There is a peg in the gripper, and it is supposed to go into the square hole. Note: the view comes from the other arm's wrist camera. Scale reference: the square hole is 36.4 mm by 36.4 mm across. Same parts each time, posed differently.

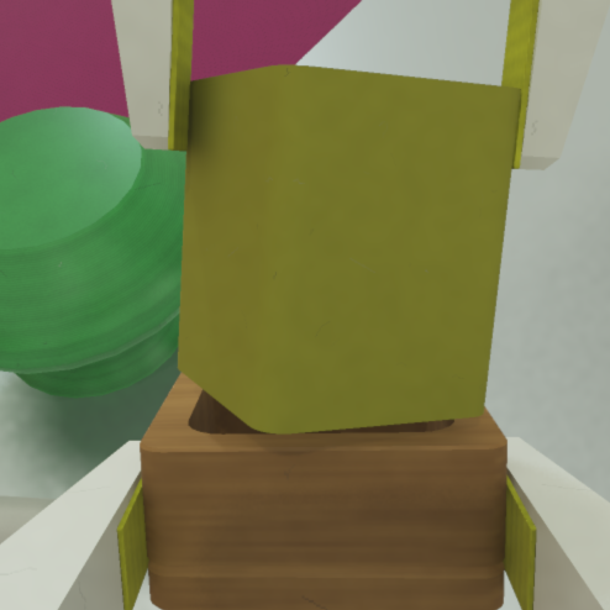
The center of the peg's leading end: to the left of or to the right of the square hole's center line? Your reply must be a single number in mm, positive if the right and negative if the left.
+0.4

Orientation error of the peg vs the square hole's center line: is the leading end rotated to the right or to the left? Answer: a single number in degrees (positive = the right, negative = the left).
-5

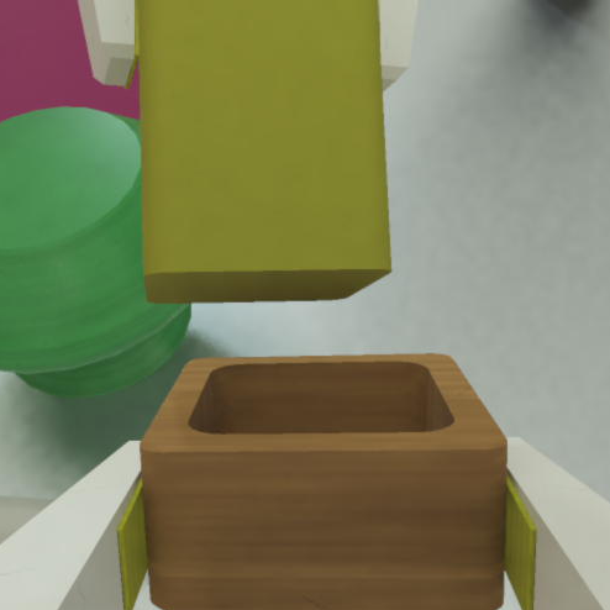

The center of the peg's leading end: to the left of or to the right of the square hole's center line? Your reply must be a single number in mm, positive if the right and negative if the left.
-8.5

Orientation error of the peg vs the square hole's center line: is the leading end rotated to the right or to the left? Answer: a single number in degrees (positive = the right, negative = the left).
0

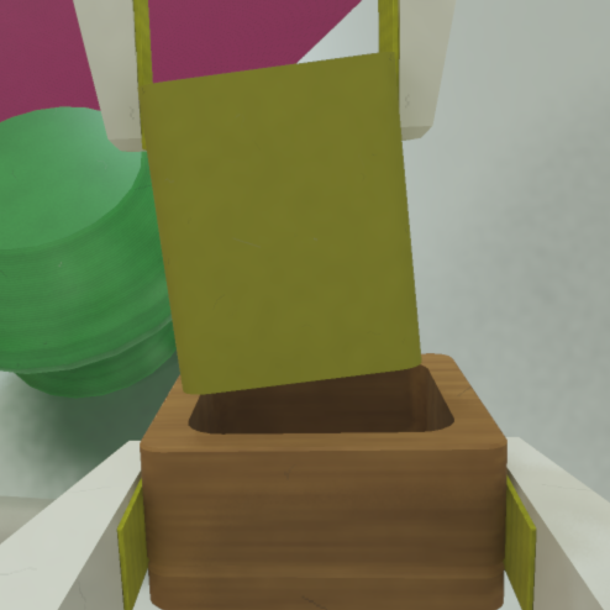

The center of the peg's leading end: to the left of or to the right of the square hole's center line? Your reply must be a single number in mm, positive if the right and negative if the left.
-3.2

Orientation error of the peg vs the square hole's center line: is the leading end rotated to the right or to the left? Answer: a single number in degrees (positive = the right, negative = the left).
+5

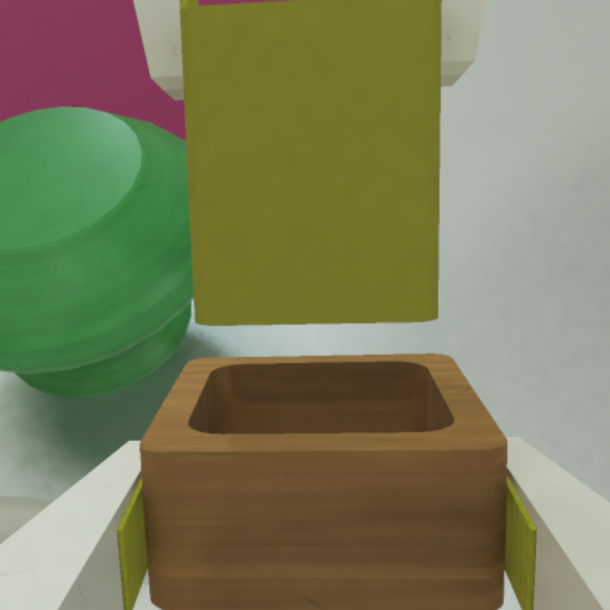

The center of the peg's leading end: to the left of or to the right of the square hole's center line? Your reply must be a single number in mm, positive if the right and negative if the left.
-0.2

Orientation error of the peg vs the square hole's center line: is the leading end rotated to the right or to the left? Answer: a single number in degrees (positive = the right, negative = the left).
0

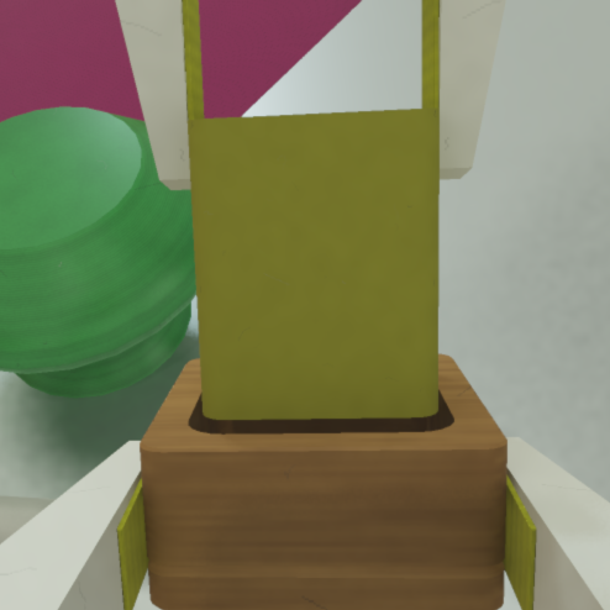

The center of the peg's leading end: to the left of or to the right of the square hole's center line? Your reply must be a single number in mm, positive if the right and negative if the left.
0.0

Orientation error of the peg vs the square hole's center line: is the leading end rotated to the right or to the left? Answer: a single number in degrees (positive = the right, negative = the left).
0
